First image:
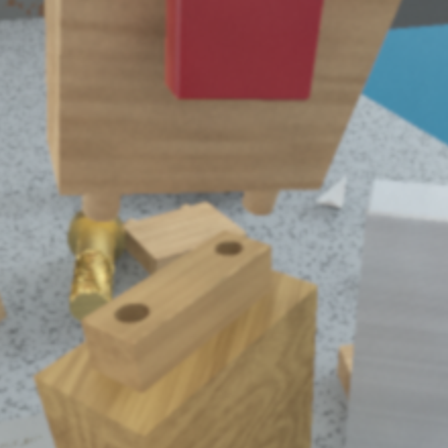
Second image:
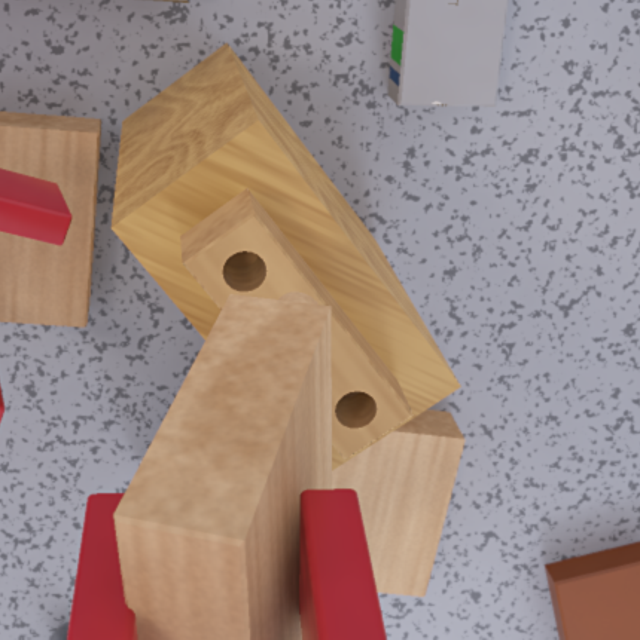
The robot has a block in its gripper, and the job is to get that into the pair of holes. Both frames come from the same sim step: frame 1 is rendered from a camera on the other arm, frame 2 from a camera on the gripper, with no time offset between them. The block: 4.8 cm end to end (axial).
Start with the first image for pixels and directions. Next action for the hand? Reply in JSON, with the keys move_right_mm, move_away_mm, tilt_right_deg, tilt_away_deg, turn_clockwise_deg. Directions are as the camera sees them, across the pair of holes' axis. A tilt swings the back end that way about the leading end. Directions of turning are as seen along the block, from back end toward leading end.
{"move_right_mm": -1.1, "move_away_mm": 2.0, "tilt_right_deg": -13, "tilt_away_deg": 19, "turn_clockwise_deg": -34}
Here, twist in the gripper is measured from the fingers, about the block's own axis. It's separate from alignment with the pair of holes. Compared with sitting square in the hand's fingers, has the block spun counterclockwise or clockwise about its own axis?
Counterclockwise
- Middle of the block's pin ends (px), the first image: (182, 209)
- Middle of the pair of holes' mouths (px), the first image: (184, 278)
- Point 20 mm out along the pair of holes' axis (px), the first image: (174, 182)
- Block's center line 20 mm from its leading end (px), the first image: (202, 115)
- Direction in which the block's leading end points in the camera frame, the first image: [-0.28, 0.56, 0.78]
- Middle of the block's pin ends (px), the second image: (301, 398)
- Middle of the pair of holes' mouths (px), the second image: (301, 342)
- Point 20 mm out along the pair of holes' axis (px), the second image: (322, 410)
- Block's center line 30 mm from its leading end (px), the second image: (242, 562)
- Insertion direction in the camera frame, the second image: [-0.02, -0.31, 0.95]
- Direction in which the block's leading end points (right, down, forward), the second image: [0.32, -0.45, 0.83]
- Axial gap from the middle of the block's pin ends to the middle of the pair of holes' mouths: 15.7 mm
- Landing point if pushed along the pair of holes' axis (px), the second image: (287, 347)
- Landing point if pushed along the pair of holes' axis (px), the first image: (190, 282)
